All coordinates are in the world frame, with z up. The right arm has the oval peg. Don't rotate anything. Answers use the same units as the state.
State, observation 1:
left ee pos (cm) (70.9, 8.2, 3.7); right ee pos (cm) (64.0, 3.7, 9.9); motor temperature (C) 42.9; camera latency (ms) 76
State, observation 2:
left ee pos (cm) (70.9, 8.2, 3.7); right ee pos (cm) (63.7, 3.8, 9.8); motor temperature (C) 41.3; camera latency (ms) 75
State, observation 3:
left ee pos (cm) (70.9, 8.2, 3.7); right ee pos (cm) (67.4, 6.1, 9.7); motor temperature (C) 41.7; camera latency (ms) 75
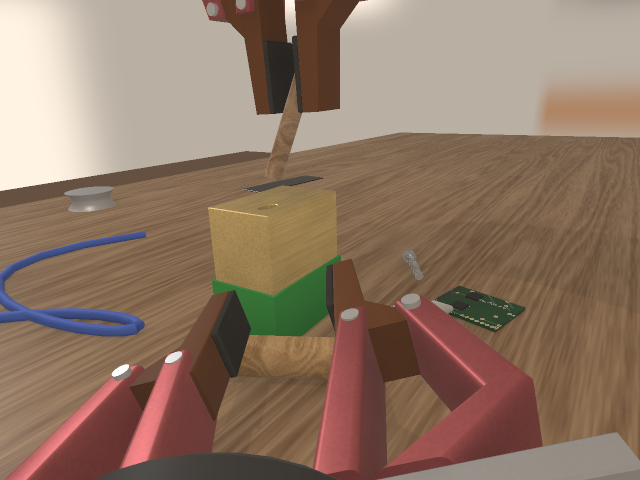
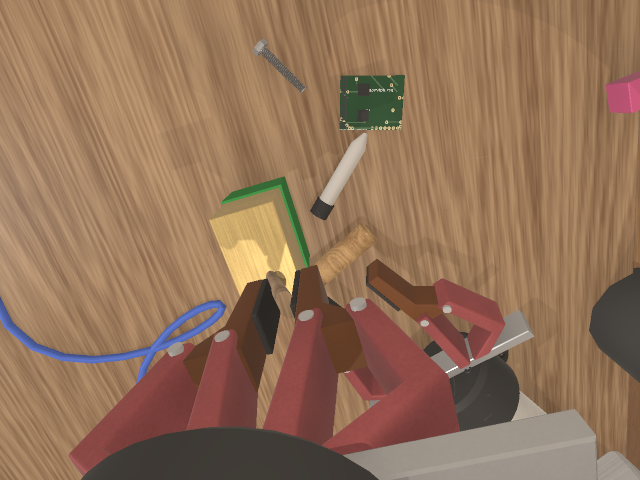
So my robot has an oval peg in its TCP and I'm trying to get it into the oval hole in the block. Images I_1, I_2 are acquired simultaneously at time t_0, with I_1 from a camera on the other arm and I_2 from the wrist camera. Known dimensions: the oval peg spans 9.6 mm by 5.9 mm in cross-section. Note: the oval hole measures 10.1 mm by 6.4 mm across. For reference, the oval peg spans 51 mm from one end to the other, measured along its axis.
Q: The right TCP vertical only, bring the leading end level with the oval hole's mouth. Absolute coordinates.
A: (67.4, 6.1, 8.6)

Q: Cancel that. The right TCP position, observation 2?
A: (63.7, 3.8, 9.8)

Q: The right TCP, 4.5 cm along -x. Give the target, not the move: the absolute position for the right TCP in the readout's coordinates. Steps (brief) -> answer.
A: Now at (67.4, 6.1, 9.7)
Move by (-4.5, 0.0, 0.0)
x: 67.4 - 4.5 = 62.9
y: 6.1 + 0.0 = 6.1
z: 9.7 + 0.0 = 9.7
Answer: (62.9, 6.1, 9.7)
